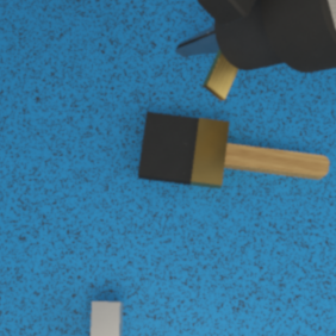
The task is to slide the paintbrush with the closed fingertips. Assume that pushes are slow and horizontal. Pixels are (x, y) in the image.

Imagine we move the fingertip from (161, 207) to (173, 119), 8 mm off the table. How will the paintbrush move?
It slides, and turns clockwise by about 35° (seen from above).
